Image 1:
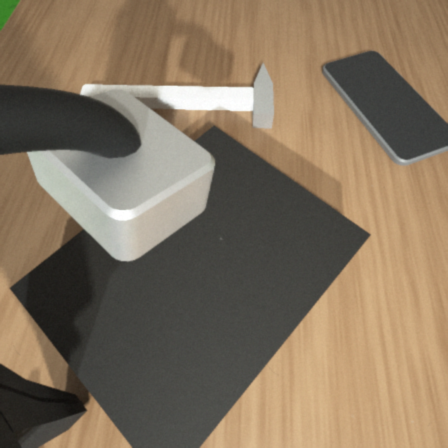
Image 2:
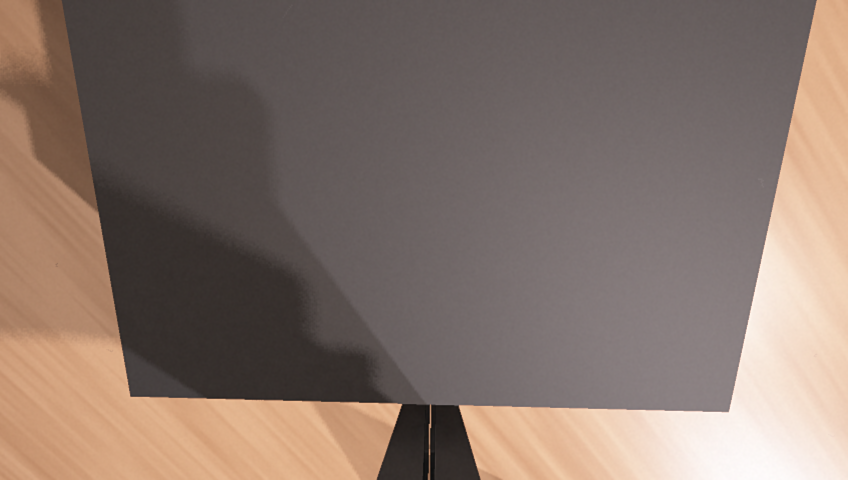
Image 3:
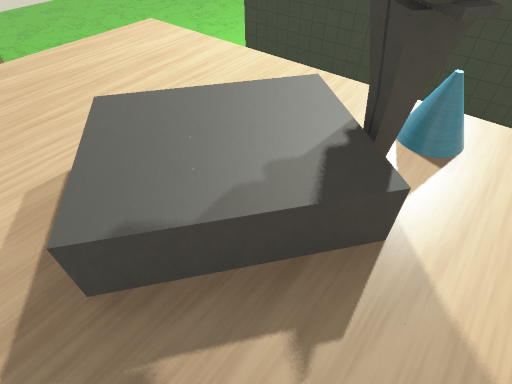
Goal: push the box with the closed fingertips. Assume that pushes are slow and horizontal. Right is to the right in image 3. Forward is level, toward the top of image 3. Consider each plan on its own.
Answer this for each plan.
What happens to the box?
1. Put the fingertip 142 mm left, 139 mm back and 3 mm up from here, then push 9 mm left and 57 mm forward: It slides, and turns clockwise by about 10° (seen from above).
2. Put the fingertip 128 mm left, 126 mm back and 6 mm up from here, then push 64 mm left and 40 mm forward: It slides, and turns clockwise by about 20° (seen from above).
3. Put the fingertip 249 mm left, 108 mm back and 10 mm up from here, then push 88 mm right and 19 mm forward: It slides, and turns counterclockwise by about 10° (seen from above).
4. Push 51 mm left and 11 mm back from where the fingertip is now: It slides along with almost no turn.
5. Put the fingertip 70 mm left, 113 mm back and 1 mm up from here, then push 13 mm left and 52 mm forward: It slides, and turns counterclockwise by about 10° (seen from above).
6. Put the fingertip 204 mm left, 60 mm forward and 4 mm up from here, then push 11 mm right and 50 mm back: It slides, and turns counterclockwise by about 10° (seen from above).
